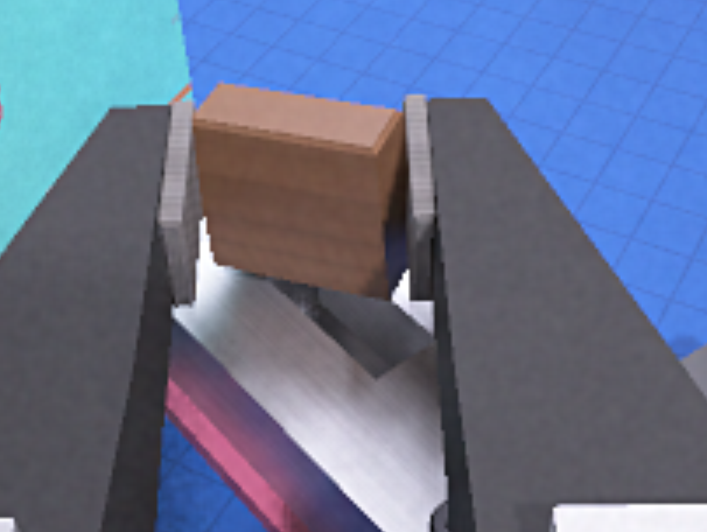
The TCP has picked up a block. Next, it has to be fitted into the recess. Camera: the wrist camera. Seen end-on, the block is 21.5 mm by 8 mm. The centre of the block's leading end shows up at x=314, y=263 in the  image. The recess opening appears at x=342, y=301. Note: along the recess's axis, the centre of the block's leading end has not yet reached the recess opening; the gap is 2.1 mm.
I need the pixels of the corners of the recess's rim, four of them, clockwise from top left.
x=254, y=266, x=313, y=232, x=437, y=339, x=376, y=379

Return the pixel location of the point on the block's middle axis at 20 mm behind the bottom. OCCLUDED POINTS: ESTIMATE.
x=293, y=119

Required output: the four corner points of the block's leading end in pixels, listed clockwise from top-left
x=247, y=229, x=408, y=261, x=386, y=300, x=221, y=266

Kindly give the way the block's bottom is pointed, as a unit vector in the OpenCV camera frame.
[0.10, 0.78, 0.62]

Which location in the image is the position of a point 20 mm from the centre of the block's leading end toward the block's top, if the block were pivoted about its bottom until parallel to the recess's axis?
x=301, y=127

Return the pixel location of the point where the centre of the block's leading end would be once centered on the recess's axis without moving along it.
x=341, y=288

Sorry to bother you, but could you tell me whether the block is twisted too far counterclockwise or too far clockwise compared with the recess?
Counterclockwise

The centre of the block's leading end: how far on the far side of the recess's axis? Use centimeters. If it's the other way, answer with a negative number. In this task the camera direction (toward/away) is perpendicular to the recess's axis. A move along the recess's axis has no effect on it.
0.4

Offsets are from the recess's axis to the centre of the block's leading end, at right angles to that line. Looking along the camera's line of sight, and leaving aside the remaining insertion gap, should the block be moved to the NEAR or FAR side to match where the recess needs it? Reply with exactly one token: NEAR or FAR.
NEAR

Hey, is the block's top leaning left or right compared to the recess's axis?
left

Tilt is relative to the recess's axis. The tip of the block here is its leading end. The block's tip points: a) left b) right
b

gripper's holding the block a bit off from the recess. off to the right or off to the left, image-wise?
to the left

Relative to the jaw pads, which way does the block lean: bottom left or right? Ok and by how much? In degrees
right, 4°

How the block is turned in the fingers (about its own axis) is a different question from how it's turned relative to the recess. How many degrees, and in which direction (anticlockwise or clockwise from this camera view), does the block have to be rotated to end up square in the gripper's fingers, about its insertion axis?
23°, anticlockwise

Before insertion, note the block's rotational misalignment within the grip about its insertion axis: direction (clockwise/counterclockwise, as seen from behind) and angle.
Clockwise, 23°

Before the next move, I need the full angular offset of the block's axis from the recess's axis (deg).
5°
